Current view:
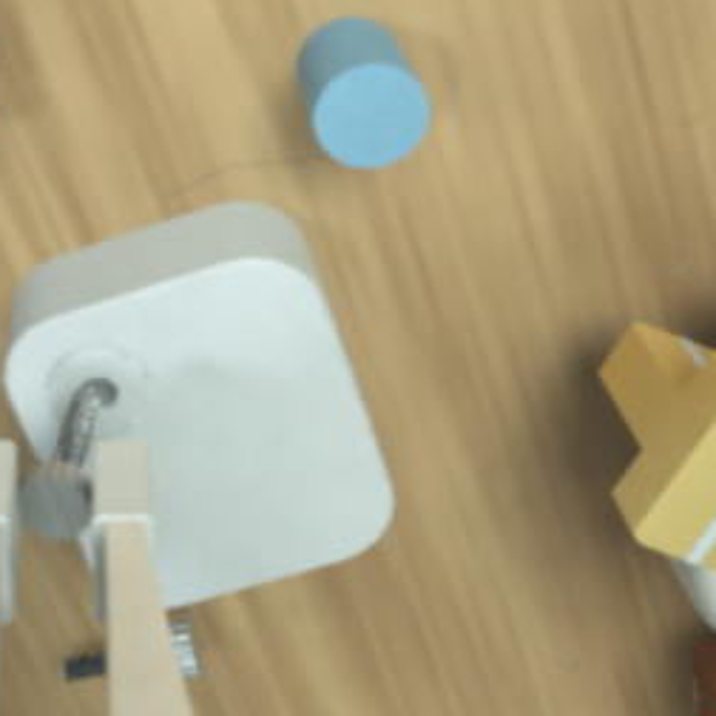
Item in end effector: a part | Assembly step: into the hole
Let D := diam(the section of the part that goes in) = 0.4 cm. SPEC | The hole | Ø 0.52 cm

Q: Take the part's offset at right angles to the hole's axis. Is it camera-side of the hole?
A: Yes.
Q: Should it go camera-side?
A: No.
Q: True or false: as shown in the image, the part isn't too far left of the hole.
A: False
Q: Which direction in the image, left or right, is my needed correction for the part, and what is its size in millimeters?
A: Right, 2 mm
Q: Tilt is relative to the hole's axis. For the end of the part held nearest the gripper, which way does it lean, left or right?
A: left
